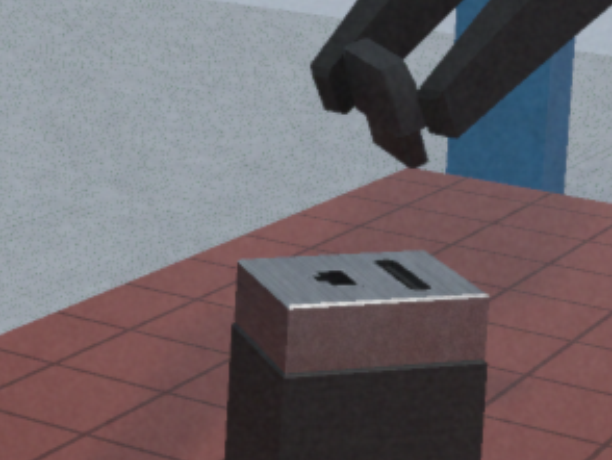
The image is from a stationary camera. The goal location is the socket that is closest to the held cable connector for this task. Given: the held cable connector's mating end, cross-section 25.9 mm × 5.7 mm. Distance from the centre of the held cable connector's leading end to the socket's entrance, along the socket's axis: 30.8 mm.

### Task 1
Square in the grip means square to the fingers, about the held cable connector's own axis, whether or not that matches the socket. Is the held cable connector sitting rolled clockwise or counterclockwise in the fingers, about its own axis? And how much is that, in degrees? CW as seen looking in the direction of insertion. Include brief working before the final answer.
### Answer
Across its leading end, its midline runs from [390, 156] to [410, 147]
Square in the fingers, that would run from [394, 157] to [407, 146]
So it's rolled about 28° clockwise
Final answer: clockwise, 28 deg
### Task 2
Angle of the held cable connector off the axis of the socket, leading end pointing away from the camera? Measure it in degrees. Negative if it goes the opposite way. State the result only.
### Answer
12
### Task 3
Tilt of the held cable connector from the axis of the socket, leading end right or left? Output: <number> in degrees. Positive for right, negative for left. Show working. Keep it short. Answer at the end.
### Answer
Leading end at [400, 151]
20 mm back along its center line: [380, 80]
If it were straight, that would be at [405, 74]
The difference has a component of 24.1 px left
At about 3.96 px/mm, that's 24.1 / 3.96 = 6.1 mm
Its rear end leans asin(6.1 / 20) = 18° that way, so its leading end points right
Final answer: 18
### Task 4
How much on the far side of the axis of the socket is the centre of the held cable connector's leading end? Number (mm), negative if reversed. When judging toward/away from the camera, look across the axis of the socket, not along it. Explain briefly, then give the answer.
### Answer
Leading end at [400, 151], socket at [402, 274]
Gap along the axis ≈ 30.8 mm
Pushed straight in, it lands at [393, 269]
Its miss has a component of 4.3 px farther from the camera
Scale that way ≈ 1.12 px/mm
Offset = 4.3 / 1.12 = 3.8 mm
Final answer: 3.8
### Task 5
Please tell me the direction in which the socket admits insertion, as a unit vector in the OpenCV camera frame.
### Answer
[-0.06, 0.99, 0.10]
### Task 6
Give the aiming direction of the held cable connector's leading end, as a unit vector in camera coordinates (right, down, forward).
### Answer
[0.26, 0.93, 0.28]
